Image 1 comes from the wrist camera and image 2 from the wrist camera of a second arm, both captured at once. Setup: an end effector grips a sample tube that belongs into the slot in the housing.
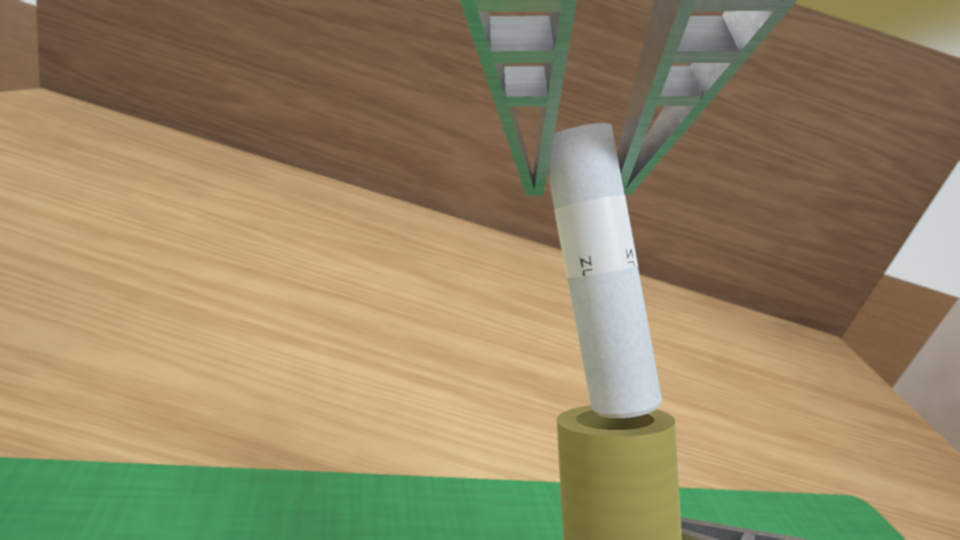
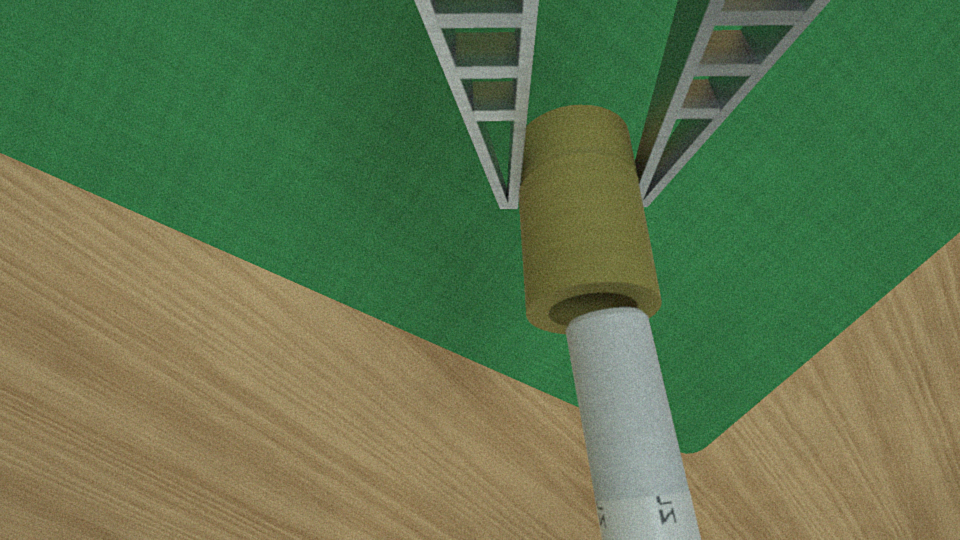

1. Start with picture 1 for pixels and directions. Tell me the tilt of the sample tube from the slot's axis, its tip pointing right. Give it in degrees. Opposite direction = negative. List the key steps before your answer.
Tip at (626, 407)
50 mm back along its center line: (580, 157)
If it were straight, that would be at (613, 154)
The difference has a component of 32.3 px left
At about 5.23 px/mm, that's 32.3 / 5.23 = 6.2 mm
Its back end leans asin(6.2 / 50) = 7° that way, so its tip points right
Answer: 7
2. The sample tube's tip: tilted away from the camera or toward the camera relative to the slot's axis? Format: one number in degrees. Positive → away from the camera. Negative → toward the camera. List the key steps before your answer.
If it were straight, the sample tube would be seen about 75° from end-on
It's seen about 73° from end-on
Its back end leans 75 - 73 = 2° toward the camera, so its tip points away from the camera
Answer: 2
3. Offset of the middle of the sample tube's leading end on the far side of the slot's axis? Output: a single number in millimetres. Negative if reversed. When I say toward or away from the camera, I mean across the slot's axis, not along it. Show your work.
Picture 1: tip at (626, 407), slot at (614, 418)
Picture 2: tip at (605, 319), slot at (592, 311)
Let g be the gap along the axis, d the offset away from picture 1's camera, and s the offset to the right in picture 1
s ≈ 2.5 mm
In picture 1 it looks 2.1 mm out along the axis: 0.96 g + 0.27 d = 2.1
In picture 2 it looks 1.9 mm across the axis (right is positive): -0.98 d - 0.18 s = 1.9
Solving: g = 2.9 mm, d = -2.4 mm
Answer: -2.4
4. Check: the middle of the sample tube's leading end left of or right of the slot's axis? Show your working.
Tip at (626, 407), slot at (614, 418)
Gap along the axis ≈ 2.9 mm
Pushed straight in, it lands at (627, 422)
Its miss has a component of 12.9 px right
Scale that way ≈ 5.17 px/mm
Offset = 12.9 / 5.17 = 2.5 mm
Answer: Right
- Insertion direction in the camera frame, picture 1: [0.05, 1.00, 0.00]
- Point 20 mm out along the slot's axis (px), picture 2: (607, 428)
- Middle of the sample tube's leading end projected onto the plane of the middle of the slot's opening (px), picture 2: (603, 303)
